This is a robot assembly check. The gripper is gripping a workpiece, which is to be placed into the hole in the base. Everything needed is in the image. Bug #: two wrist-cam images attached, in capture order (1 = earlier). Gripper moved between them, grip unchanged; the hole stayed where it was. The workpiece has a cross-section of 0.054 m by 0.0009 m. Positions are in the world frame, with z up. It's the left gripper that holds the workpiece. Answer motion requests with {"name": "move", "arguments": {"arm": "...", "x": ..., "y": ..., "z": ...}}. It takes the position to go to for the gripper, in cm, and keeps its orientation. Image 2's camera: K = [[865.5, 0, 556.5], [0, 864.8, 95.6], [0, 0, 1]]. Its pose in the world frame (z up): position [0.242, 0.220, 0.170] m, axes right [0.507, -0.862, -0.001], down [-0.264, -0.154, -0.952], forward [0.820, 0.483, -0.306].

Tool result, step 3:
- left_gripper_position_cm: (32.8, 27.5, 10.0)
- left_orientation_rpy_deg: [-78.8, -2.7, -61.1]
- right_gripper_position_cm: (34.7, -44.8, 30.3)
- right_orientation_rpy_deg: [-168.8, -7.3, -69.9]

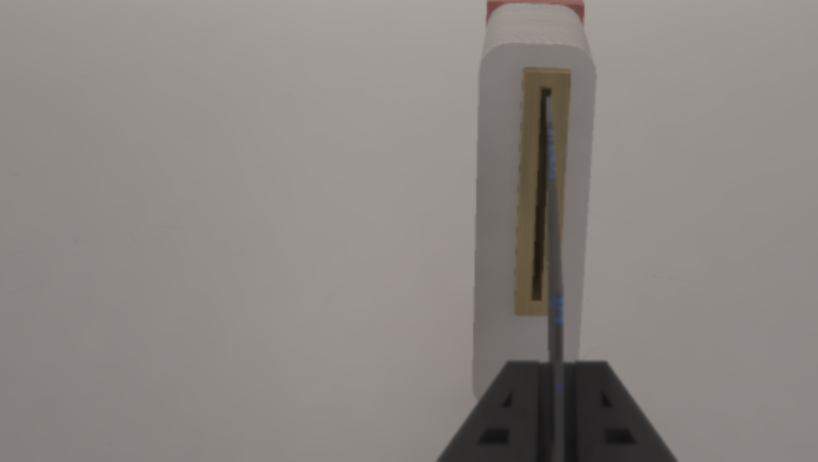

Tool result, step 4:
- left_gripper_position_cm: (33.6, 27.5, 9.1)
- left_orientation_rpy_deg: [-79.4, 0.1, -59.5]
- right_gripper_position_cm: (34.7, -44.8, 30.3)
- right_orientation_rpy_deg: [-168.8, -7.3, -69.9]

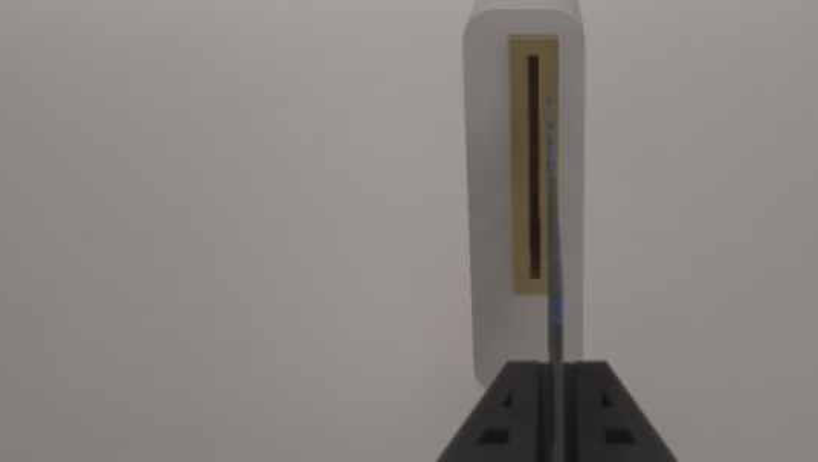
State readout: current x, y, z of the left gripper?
(33.6, 27.5, 9.1)
